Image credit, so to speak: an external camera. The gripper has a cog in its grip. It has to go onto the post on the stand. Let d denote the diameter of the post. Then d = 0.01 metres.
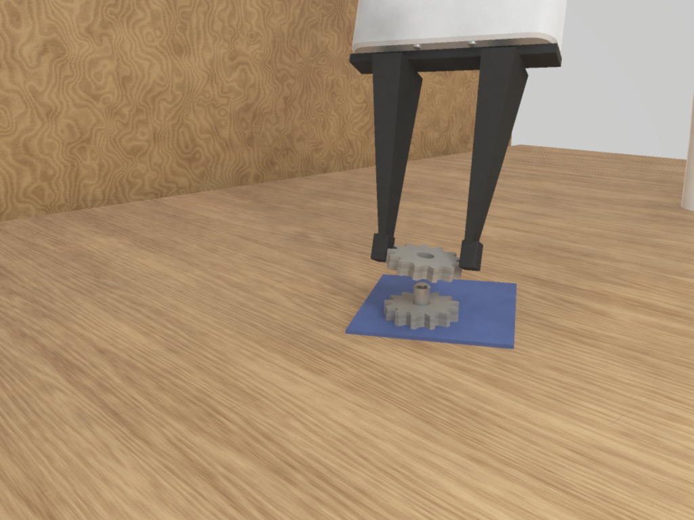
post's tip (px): (422,284)
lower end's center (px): (423,268)
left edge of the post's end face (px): (416,283)
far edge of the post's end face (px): (422,282)
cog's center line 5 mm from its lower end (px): (424,260)
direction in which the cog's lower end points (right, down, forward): [-0.10, 0.94, 0.33]
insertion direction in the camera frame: [0.01, 0.96, 0.28]
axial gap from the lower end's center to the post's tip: 11 mm
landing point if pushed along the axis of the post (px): (423,285)
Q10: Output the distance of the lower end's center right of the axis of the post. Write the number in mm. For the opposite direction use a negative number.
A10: 1
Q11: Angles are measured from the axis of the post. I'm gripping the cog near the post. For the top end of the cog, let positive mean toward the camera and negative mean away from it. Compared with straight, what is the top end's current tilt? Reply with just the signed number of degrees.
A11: 2
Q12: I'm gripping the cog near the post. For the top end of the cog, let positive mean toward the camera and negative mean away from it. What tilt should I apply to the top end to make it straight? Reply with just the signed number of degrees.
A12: -2
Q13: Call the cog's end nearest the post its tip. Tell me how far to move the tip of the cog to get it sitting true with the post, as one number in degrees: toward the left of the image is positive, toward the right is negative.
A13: -7°
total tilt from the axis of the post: 7°
